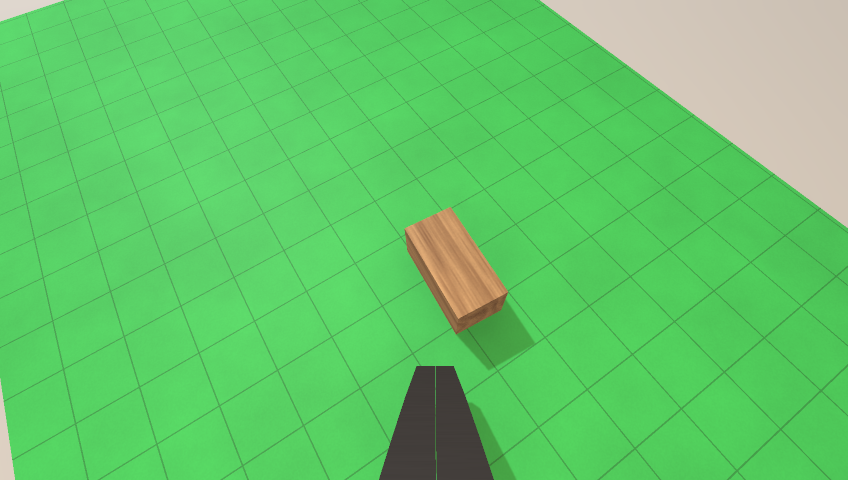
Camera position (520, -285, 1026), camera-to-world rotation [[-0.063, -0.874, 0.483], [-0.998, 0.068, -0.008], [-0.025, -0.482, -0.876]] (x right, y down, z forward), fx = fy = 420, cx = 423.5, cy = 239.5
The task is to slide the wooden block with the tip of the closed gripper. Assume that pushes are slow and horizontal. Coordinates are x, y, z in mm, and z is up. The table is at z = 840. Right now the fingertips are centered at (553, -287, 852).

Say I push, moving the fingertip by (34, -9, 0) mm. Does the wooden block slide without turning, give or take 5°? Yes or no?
No
